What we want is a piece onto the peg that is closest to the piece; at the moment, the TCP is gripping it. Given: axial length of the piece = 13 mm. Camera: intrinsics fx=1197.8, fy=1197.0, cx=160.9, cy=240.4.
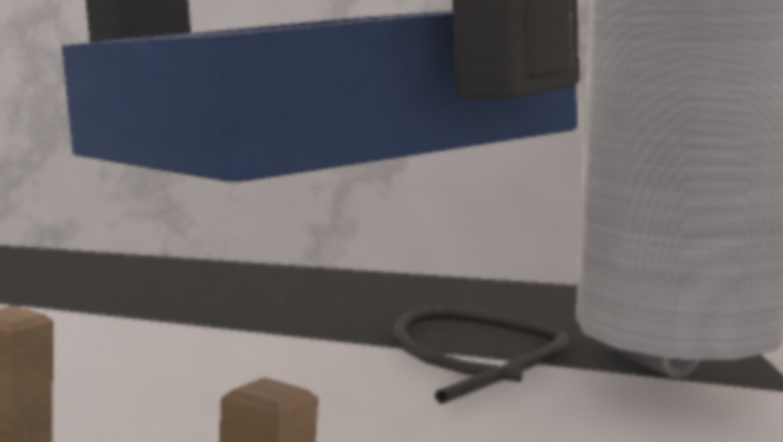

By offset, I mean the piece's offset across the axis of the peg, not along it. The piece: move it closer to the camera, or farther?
Farther

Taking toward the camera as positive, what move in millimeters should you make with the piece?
-1.9 mm

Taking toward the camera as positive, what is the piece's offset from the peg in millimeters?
1.9 mm

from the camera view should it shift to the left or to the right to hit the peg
to the left

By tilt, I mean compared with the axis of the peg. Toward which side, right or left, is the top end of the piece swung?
left
